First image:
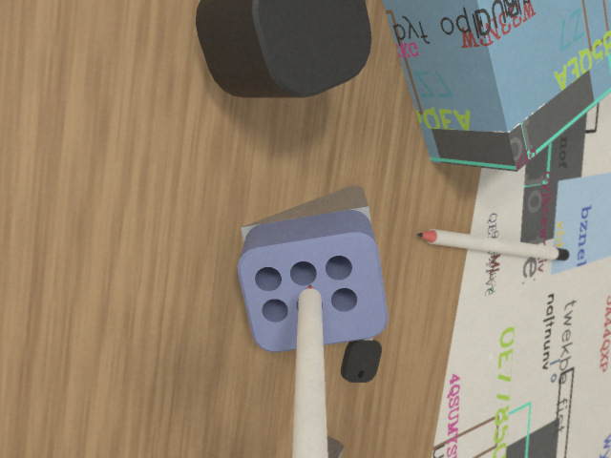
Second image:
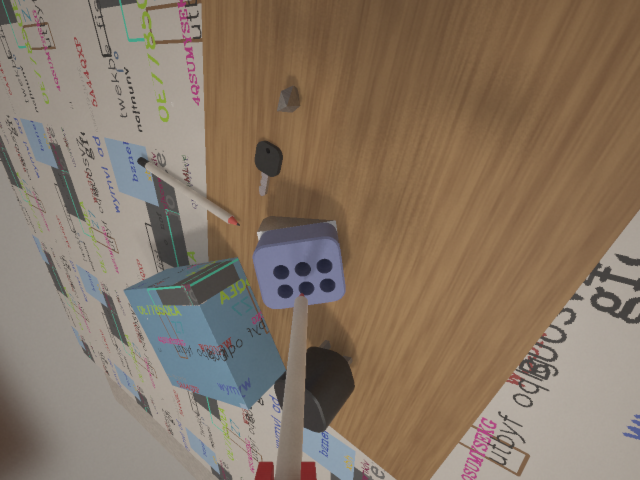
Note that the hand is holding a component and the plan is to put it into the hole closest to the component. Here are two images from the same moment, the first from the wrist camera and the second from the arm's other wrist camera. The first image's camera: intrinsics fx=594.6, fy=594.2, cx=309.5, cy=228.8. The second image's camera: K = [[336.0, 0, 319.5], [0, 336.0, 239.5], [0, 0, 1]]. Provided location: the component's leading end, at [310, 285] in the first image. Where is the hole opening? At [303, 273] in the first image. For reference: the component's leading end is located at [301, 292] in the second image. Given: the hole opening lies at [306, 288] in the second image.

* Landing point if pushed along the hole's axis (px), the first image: [310, 276]

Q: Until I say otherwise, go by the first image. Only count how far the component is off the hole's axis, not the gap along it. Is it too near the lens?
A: No
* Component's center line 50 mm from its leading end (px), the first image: [310, 359]

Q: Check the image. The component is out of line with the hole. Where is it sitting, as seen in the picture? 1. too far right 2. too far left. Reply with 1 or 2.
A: 1

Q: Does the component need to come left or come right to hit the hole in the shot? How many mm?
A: Left, 2.5 mm
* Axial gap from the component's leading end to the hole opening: 7.9 mm
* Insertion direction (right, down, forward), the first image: [0.00, -0.33, 0.94]

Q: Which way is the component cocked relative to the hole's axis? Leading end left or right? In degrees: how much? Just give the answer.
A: 0°
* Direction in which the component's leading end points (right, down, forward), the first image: [0.00, -0.33, 0.94]
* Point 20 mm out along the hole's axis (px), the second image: [305, 305]
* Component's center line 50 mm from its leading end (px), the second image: [298, 345]
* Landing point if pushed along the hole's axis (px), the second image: [302, 286]
